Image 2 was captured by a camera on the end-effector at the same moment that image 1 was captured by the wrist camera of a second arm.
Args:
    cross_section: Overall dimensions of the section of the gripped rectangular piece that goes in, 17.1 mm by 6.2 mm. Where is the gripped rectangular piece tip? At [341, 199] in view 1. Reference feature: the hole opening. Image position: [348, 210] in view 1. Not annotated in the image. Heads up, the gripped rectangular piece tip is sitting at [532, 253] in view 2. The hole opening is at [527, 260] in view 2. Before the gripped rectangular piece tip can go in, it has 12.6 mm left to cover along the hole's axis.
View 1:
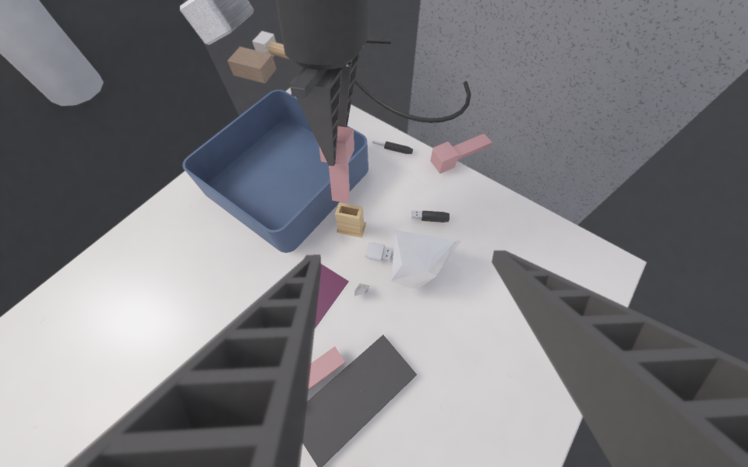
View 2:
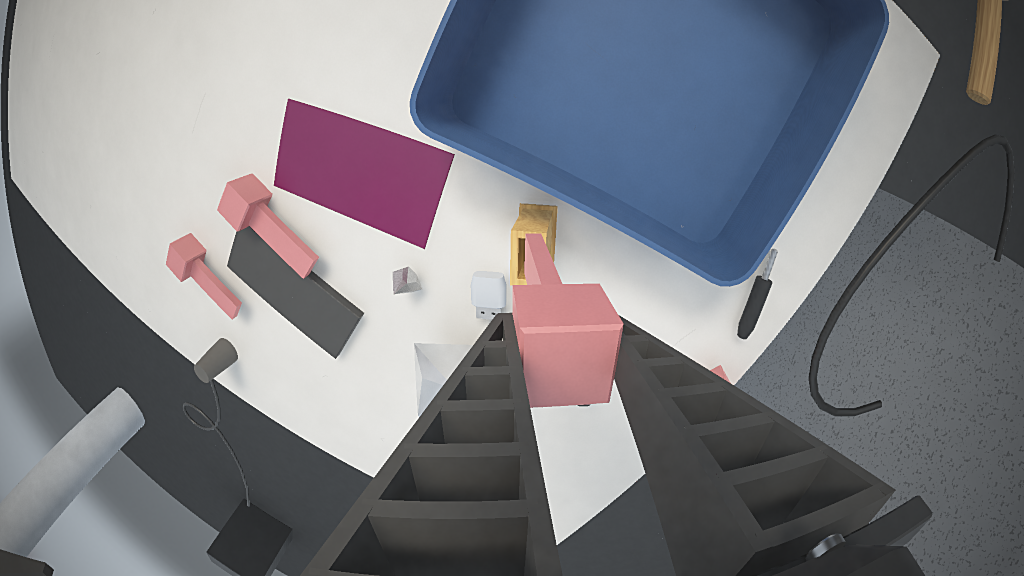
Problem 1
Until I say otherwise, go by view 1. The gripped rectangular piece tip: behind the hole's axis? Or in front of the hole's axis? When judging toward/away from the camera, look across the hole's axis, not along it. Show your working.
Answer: View 1: tip at [341, 199], hole at [348, 210]
View 2: tip at [532, 253], hole at [527, 260]
Let g be the gap along the axis, d the offset away from view 1's camera, and s the offset to the right in view 1
s ≈ -6.0 mm
In view 1 it looks 12.1 mm out along the axis: 0.53 g + 0.85 d + 0.01 s = 12.1
In view 2 it looks -3.0 mm out along the axis: 0.4 g - 0.59 d + 0.7 s = -3.0
Solving: g = 12.6 mm, d = 6.5 mm
Answer: Behind

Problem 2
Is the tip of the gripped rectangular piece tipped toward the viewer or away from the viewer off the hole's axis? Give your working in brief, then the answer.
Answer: If it were straight, the gripped rectangular piece would be seen about 34° from end-on
It's seen about 47° from end-on
Its rear end leans 47 - 34 = 13° away from the viewer, so its tip points toward the viewer
Answer: Toward
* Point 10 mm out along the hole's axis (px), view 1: [348, 205]
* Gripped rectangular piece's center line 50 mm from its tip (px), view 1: [338, 159]
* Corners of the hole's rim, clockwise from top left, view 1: [341, 205], [358, 209], [356, 215], [338, 212]
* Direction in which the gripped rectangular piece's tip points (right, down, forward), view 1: [-0.02, 0.66, 0.75]
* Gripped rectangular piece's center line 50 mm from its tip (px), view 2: [552, 315]
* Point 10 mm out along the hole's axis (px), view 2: [524, 269]
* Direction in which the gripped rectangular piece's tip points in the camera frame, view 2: [-0.07, -0.43, 0.90]
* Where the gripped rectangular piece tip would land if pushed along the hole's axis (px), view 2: [536, 243]
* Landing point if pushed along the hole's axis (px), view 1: [342, 206]

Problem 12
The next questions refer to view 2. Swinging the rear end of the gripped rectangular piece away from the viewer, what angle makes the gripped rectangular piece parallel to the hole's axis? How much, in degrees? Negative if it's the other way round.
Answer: 5

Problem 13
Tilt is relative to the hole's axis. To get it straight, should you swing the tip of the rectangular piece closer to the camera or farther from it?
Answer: closer

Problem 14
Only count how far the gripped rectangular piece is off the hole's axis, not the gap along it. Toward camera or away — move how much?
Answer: 8.8 mm away from the camera.
